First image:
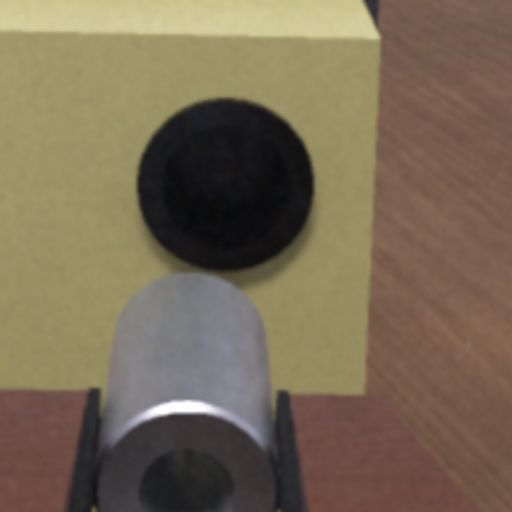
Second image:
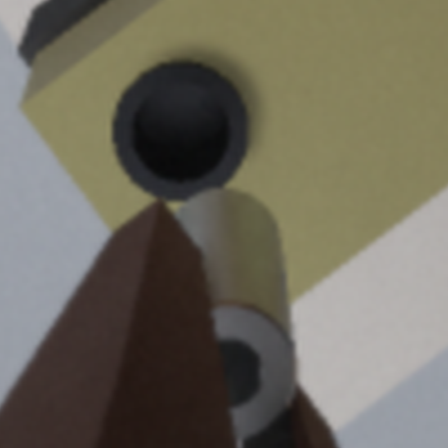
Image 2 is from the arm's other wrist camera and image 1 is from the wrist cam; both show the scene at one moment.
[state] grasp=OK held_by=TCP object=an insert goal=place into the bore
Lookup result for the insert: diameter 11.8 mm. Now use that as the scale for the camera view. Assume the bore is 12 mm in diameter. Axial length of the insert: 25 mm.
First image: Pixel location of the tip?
(189, 345)
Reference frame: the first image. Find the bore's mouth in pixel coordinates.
(225, 187)
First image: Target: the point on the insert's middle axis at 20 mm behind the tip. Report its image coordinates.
(187, 459)
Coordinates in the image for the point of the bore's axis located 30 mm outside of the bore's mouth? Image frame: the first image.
(229, 299)
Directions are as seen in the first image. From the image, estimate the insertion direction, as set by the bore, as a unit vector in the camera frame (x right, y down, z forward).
[-0.01, -0.24, 0.97]
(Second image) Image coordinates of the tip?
(223, 246)
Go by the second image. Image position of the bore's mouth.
(180, 132)
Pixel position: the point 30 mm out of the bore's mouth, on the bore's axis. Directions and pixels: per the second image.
(179, 236)
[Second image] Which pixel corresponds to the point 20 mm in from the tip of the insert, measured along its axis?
(227, 344)
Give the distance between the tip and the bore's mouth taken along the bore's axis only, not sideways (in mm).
31.5 mm
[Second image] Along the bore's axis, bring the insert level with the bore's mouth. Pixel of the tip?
(217, 136)
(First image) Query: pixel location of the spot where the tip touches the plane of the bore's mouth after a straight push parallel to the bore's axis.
(193, 220)
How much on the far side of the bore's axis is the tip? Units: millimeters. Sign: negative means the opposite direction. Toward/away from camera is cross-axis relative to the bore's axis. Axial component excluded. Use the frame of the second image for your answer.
0.5
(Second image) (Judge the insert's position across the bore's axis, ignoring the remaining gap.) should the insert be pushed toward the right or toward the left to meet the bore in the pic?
toward the left
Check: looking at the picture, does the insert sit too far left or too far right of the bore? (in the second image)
Too far right
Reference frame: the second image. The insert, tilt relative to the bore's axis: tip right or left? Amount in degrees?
0 deg
